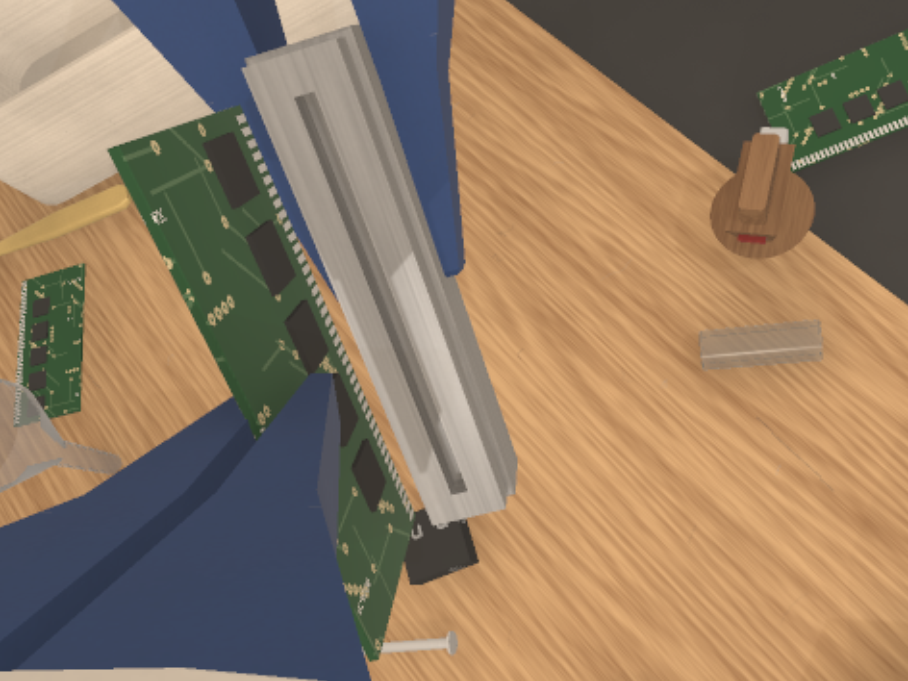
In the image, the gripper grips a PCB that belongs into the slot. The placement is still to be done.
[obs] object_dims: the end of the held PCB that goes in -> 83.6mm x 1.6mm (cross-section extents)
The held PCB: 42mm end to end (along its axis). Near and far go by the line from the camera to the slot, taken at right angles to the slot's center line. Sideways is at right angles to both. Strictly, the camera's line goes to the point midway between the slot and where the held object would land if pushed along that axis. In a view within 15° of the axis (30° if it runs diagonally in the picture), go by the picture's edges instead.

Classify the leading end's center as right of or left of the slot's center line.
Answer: left

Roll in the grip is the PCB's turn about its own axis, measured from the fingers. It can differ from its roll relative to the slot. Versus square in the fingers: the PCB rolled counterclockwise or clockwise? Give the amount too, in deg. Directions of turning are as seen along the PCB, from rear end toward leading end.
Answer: 14 degrees counterclockwise

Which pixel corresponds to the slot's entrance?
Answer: x=391, y=317

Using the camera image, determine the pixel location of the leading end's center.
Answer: x=335, y=336

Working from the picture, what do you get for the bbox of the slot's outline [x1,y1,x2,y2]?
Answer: [293, 91, 467, 495]

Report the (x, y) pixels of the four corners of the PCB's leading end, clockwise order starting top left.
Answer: x=236, y=119, x=245, y=116, x=412, y=506, x=405, y=508

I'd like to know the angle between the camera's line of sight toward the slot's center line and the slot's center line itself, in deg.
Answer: 23

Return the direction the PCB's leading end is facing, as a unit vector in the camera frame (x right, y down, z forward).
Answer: [0.00, -0.46, 0.89]

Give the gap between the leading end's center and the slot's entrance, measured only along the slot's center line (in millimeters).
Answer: 10.6

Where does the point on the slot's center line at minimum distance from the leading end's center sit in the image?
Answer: x=381, y=338

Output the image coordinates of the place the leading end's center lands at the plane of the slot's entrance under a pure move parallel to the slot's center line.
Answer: x=347, y=316

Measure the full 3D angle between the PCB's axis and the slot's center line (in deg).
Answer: 0
